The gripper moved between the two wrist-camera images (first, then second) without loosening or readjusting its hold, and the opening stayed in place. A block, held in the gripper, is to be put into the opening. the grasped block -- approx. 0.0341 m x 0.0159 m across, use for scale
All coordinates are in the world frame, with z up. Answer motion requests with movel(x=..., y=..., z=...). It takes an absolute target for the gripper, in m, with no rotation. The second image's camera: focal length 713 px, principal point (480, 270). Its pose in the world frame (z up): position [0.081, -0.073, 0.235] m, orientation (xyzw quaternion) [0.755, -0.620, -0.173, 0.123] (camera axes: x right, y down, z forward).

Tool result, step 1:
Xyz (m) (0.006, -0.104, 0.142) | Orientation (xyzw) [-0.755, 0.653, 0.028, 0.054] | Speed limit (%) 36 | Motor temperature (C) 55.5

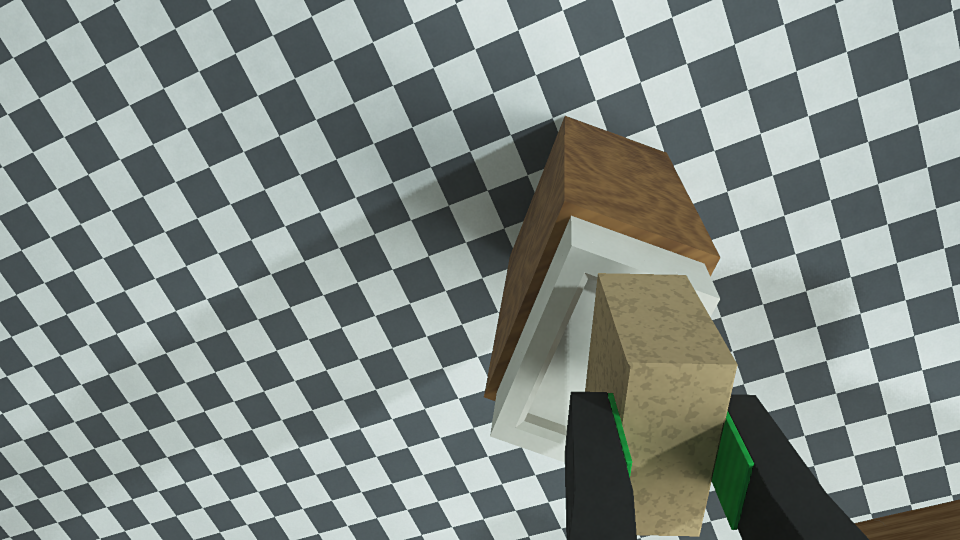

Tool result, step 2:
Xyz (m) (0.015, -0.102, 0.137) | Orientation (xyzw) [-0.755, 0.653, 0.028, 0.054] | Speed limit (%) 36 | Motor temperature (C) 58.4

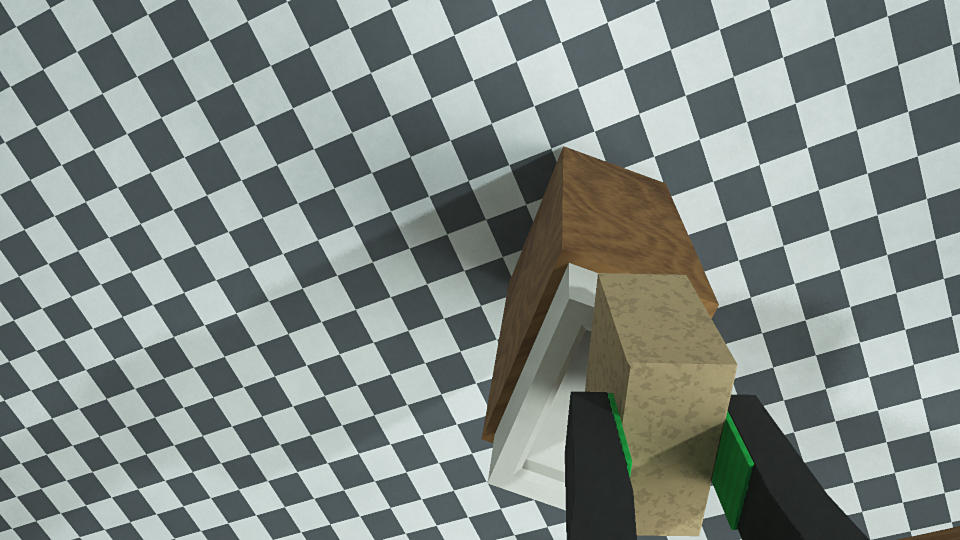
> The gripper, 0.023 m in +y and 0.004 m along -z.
movel(x=0.015, y=-0.079, z=0.133)
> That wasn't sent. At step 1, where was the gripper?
(0.006, -0.104, 0.142)
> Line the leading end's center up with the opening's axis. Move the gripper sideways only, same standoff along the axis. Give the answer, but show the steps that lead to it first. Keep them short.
Now at (0.015, -0.102, 0.137)
Move by (-0.021, 0.002, 0.000)
x: 0.015 - 0.021 = -0.006
y: -0.102 + 0.002 = -0.100
z: 0.137 + 0.000 = 0.137
=> movel(x=-0.006, y=-0.100, z=0.137)
